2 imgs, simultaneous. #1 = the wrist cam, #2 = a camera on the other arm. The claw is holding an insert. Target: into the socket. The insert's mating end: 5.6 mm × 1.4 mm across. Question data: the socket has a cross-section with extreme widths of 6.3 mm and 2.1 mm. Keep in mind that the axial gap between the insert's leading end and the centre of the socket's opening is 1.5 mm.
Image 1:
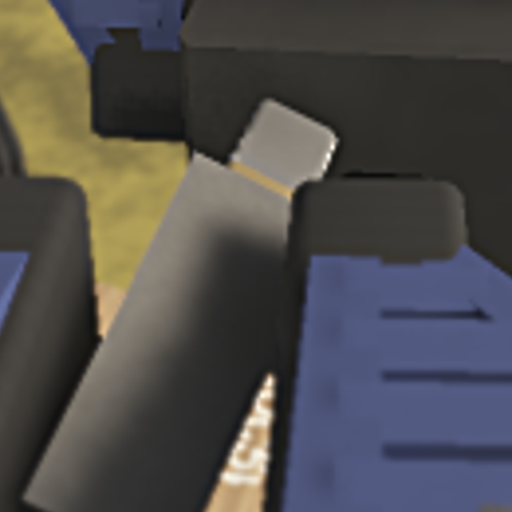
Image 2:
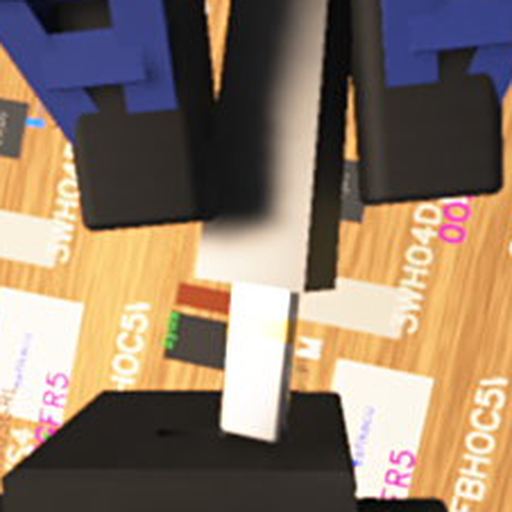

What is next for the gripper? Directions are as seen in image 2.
Tilt the insert's tail end 5.8° left, pivoting on its tip. Roll it 24.5° counterclockwise, as seen from its tail end. Shift the insert 5 mm left and 6 mm away from the camera. Then slide it straight in.
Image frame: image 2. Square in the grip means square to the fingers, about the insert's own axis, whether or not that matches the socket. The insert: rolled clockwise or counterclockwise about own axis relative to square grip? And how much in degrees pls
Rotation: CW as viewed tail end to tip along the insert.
24.5° clockwise
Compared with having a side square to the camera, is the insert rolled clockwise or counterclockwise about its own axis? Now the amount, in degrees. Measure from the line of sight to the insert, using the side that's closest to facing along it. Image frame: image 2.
27.0° clockwise
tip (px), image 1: [297, 123]
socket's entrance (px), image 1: [385, 187]
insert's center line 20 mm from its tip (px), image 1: [202, 319]
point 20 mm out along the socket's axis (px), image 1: [354, 395]
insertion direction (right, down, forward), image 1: [0.15, -0.42, 0.89]
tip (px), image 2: [252, 433]
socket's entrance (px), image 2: [191, 432]
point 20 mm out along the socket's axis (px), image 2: [184, 189]
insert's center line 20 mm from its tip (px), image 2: [277, 166]
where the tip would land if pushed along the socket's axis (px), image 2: [252, 452]
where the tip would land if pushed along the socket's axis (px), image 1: [300, 111]
